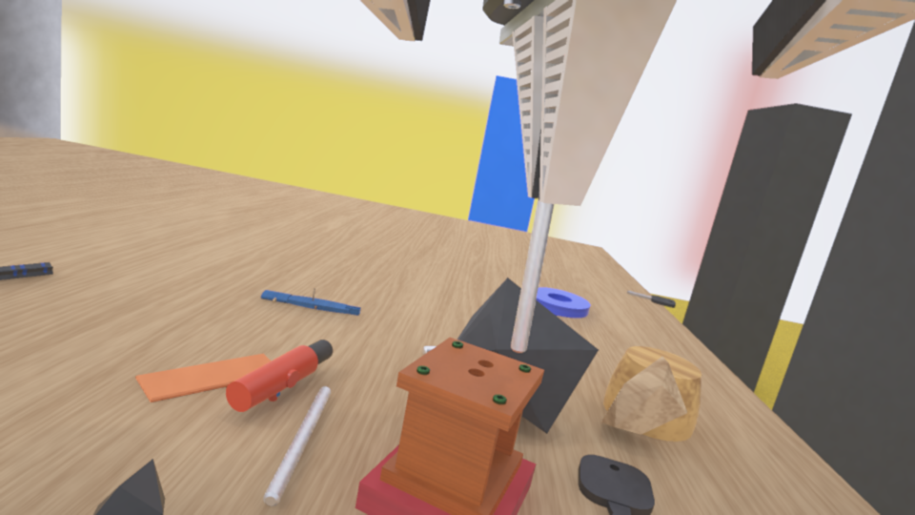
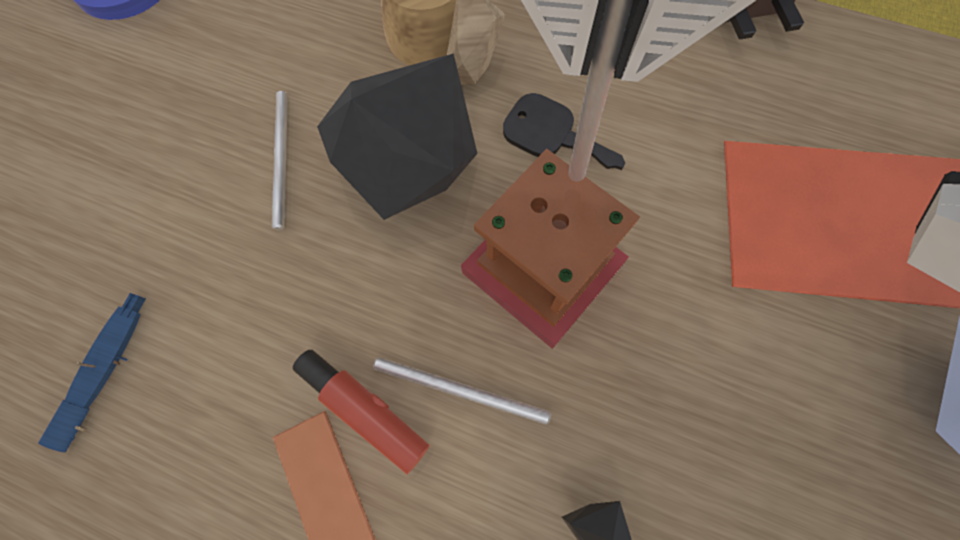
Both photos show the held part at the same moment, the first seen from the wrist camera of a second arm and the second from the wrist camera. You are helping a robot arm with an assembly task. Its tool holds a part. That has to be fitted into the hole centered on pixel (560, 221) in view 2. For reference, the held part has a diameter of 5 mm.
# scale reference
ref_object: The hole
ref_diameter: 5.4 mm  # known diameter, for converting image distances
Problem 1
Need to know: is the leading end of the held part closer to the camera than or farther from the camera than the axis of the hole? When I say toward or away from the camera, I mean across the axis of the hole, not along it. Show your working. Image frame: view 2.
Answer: View 2: leading end at [576, 175], hole at [560, 221]
View 1: leading end at [518, 350], hole at [476, 372]
Let g be the gap along the axis, d the offset away from view 2's camera, and s the offset to the right in view 2
s ≈ 0.4 mm
In view 2 it looks 14.5 mm out along the axis: 0.43 g + 0.9 d = 14.5
In view 1 it looks 9.4 mm out along the axis: 0.91 g + 0.05 d - 0.42 s = 9.4
Solving: g = 9.9 mm, d = 11.4 mm
=> farther

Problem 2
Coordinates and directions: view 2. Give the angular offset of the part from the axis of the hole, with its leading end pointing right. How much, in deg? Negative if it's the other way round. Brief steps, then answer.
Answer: Leading end at [576, 175]
50 mm back along its center line: [605, 55]
If it were straight, that would be at [616, 51]
The difference has a component of 9.4 px left
At about 4.99 px/mm, that's 9.4 / 4.99 = 1.9 mm
Its tail end leans asin(1.9 / 50) = 2° that way, so its leading end points right
=> 2

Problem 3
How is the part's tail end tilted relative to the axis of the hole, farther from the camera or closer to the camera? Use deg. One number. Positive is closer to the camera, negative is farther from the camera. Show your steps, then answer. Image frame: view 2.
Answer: If it were straight, the part would be seen about 31° from end-on
It's seen about 29° from end-on
Its tail end leans 31 - 29 = 2° closer to the camera, so its leading end points farther from the camera
=> 2

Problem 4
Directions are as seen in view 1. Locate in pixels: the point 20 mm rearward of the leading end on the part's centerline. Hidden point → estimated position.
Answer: [529, 289]

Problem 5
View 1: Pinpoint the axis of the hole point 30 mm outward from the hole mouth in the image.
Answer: [495, 283]

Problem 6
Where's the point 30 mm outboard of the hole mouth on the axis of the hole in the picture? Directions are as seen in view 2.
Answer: [575, 172]

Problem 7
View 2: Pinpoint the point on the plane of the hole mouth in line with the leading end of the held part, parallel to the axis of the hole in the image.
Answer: [571, 190]

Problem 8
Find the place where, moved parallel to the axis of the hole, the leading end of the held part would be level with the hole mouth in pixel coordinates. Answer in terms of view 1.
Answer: [511, 379]
